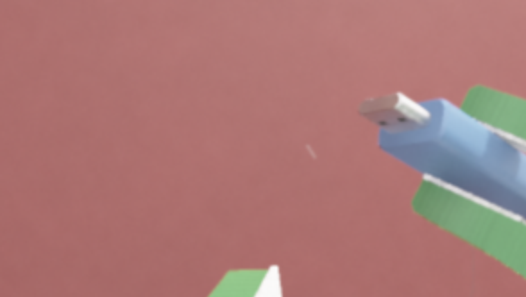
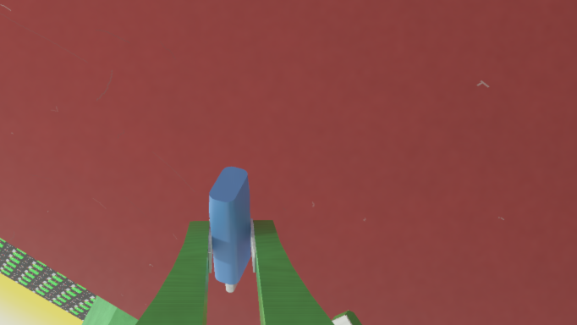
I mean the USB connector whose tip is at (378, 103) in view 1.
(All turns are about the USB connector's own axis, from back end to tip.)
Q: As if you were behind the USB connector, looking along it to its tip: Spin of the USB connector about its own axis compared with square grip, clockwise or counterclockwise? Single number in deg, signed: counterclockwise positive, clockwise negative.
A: -23

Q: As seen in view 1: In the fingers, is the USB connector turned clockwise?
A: no

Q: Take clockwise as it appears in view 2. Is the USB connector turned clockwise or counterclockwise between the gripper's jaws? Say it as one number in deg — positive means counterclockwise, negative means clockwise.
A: -23

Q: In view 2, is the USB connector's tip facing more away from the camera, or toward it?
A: away
